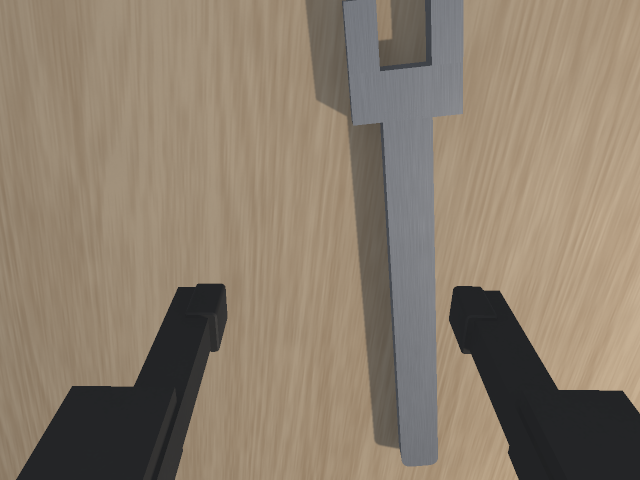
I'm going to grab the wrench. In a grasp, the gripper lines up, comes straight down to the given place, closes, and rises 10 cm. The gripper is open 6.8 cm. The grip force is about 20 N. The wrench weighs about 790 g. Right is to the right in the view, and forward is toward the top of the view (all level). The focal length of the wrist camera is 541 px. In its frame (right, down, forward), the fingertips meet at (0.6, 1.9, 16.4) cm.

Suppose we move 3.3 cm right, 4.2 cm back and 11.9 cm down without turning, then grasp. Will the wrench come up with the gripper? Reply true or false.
true
